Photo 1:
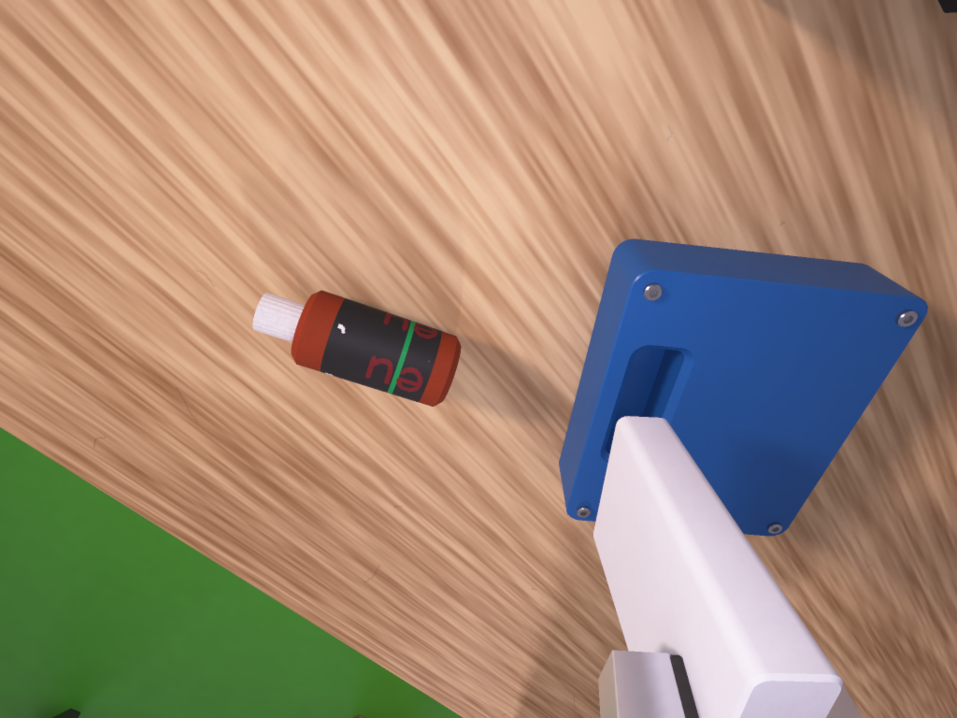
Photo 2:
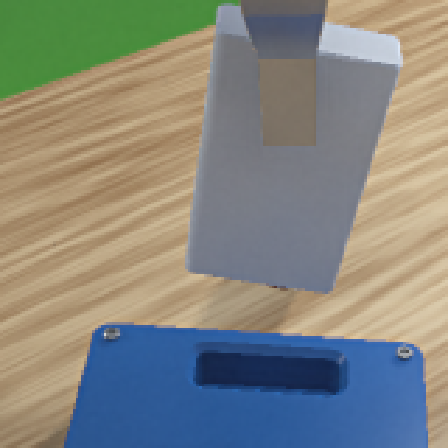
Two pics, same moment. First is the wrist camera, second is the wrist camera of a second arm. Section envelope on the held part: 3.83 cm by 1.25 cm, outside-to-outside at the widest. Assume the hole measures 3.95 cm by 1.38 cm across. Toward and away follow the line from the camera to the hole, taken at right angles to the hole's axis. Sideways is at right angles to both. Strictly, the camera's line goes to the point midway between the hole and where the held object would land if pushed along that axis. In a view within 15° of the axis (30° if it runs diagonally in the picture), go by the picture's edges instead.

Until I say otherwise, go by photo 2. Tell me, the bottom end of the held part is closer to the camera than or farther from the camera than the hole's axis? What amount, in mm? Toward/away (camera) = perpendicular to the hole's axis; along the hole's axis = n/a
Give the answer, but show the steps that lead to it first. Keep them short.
Photo 2: leading end at [259, 268], hole at [267, 368]
Photo 1: leading end at [628, 481], hole at [644, 410]
Let g be the gap along the axis, d the offset away from photo 2's camera, and s the offset to the right in photo 2
s ≈ -3.0 mm
In photo 2 it looks 25.1 mm out along the axis: 0.7 g + 0.71 d + 0.01 s = 25.1
In photo 1 it looks 15.2 mm out along the axis: 0.66 g - 0.38 d - 0.65 s = 15.2
Solving: g = 25.8 mm, d = 10.0 mm
Final answer: Farther, 10.0 mm

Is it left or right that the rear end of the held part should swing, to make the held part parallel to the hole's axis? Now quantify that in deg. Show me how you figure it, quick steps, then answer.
Leading end at [259, 268]
30 mm back along its center line: [281, 169]
If it were straight, that would be at [262, 165]
The difference has a component of 18.5 px right
At about 4.35 px/mm, that's 18.5 / 4.35 = 4.3 mm
Its rear end leans asin(4.3 / 30) = 8° that way, so its leading end points left
Final answer: Left, 8°

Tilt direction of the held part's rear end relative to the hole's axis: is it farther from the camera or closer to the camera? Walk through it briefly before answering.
If it were straight, the held part would be seen about 51° from end-on
It's seen about 49° from end-on
Its rear end leans 51 - 49 = 2° closer to the camera, so its leading end points farther from the camera
Final answer: Closer

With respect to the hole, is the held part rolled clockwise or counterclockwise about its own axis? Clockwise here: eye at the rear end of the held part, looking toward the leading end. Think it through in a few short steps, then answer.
Across its leading end, its midline runs from [187, 257] to [330, 279]
Matched to the hole, that would run from [187, 255] to [330, 281]
So it's rolled about 2° counterclockwise
Final answer: Counterclockwise
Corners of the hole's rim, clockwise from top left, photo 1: [639, 350], [689, 355], [648, 462], [604, 458]
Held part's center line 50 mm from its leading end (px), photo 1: [717, 679]
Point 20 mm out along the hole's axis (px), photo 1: [664, 459]
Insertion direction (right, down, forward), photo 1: [0.02, -0.54, 0.84]
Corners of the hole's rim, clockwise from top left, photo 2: [197, 345], [341, 354], [340, 391], [192, 381]
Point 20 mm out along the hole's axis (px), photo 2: [270, 312]
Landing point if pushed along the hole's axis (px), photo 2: [257, 341]
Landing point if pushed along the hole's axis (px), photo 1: [608, 416]
